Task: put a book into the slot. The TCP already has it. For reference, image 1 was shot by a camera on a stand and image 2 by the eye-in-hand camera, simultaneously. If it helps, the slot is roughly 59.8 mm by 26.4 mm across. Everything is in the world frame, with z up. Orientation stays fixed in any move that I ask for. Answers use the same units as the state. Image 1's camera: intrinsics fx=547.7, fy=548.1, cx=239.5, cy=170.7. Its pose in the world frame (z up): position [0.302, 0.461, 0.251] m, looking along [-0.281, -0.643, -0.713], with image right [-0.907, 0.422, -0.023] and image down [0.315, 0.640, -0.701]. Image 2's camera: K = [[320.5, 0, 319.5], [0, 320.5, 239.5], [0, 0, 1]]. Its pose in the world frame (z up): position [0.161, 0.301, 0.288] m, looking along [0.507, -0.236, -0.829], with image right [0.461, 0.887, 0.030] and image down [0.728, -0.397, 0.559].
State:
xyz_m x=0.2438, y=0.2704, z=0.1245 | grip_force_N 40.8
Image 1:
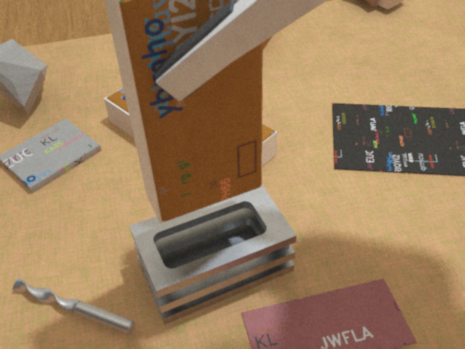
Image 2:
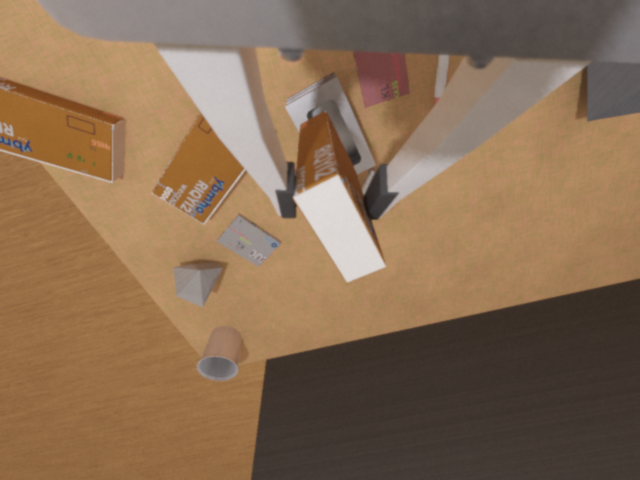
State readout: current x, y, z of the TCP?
x=0.2438, y=0.2704, z=0.1245

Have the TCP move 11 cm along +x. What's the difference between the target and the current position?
x=0.1100, y=0.0000, z=0.0000

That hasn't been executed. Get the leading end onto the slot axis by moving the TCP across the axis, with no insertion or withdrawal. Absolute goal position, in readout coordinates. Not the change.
x=0.2454, y=0.2769, z=0.1245
